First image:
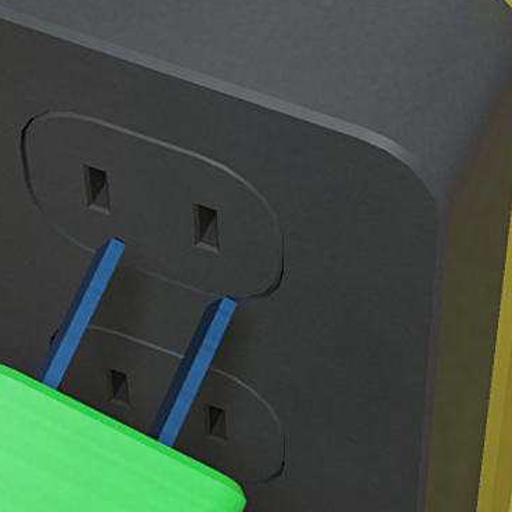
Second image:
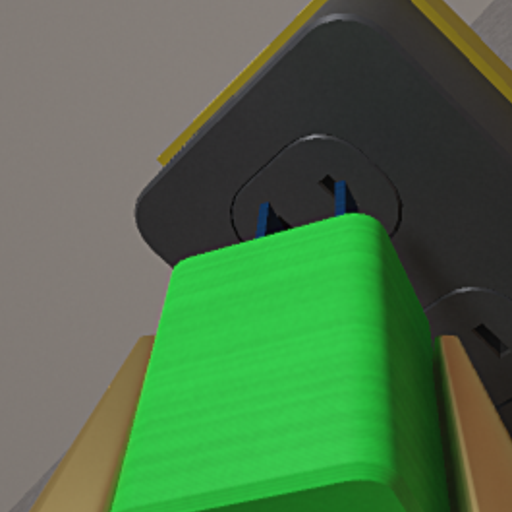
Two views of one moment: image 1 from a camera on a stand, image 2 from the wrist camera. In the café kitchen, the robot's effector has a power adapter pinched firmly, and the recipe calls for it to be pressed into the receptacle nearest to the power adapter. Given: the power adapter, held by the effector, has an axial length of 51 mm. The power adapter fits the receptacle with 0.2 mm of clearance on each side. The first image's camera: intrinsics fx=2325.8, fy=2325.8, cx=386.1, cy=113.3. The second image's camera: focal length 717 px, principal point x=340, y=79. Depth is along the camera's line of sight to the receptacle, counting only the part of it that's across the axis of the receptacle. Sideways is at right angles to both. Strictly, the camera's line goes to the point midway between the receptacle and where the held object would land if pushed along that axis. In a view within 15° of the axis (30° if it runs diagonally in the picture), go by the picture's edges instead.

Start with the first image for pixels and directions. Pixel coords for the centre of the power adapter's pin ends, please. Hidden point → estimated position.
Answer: x=168, y=272
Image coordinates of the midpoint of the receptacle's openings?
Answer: x=151, y=209
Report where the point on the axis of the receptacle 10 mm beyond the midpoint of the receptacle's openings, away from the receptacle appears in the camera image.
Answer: x=108, y=279
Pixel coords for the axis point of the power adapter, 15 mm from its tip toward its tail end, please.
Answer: x=105, y=406
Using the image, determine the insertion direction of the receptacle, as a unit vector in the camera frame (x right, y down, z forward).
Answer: [0.38, -0.70, 0.60]
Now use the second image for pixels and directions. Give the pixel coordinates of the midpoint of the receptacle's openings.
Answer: x=313, y=214
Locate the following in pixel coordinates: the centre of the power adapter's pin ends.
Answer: x=309, y=204
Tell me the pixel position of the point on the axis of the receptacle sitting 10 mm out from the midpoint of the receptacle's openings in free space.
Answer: x=299, y=247
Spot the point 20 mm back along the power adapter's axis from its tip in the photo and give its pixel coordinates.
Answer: x=304, y=307
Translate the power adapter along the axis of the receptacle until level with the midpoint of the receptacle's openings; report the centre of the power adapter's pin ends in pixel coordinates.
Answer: x=322, y=176
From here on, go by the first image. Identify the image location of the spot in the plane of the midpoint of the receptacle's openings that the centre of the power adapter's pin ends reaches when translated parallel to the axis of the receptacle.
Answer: x=207, y=205
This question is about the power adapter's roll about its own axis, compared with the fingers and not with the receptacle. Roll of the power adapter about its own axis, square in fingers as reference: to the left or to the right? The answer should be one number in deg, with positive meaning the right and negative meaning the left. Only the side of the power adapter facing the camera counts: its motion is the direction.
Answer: -21
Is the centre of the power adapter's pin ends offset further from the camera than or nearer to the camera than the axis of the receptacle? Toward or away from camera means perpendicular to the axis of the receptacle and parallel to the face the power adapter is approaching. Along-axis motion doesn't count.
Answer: Nearer
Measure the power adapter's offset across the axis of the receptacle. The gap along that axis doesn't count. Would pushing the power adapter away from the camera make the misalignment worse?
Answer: No
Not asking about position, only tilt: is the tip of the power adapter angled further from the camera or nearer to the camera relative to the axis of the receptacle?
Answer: Nearer
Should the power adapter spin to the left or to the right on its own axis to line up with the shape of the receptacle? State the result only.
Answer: Left
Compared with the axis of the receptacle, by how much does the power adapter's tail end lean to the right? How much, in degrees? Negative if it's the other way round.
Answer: 5
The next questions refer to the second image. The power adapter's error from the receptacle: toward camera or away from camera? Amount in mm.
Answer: Toward camera, 7.7 mm.
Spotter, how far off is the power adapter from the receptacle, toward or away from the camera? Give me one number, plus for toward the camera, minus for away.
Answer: +7.7 mm
